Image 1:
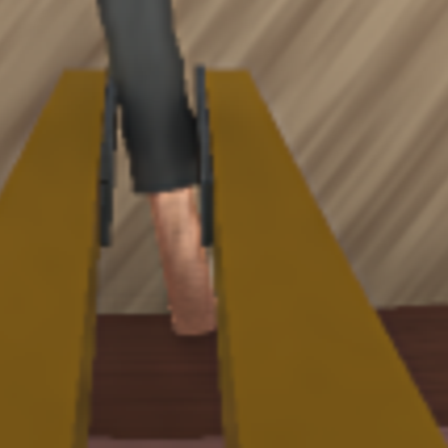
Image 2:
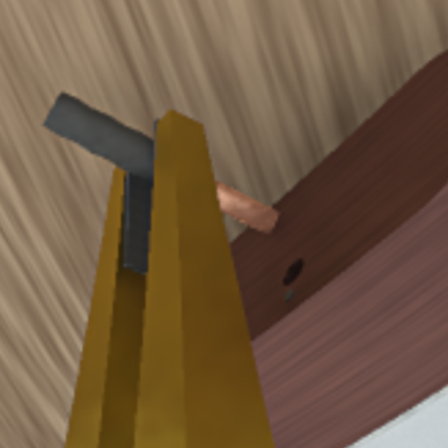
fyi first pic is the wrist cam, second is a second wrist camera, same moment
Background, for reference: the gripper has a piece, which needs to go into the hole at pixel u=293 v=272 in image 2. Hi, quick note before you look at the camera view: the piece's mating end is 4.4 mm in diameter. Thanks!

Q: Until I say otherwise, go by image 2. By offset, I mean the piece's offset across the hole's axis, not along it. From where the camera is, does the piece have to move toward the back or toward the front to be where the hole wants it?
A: front

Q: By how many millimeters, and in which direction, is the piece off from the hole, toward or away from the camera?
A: 17 mm away from the camera

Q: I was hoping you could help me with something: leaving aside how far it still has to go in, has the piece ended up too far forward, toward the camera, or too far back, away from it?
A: back

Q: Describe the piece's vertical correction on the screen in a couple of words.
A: Move it down

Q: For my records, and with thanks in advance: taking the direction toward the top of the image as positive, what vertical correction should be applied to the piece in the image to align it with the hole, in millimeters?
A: -5 mm

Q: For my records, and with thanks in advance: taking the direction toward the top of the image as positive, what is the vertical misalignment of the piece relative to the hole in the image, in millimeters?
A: +5 mm

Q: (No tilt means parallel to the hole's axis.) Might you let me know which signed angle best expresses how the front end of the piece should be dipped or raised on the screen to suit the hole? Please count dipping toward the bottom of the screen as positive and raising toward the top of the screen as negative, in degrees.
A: +6°

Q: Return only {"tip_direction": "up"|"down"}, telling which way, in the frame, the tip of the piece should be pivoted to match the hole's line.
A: {"tip_direction": "down"}

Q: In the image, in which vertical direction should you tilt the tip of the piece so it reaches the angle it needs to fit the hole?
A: Down

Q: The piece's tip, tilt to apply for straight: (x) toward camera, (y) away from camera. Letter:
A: y

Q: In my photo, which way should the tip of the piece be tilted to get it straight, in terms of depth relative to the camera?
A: Away from the camera
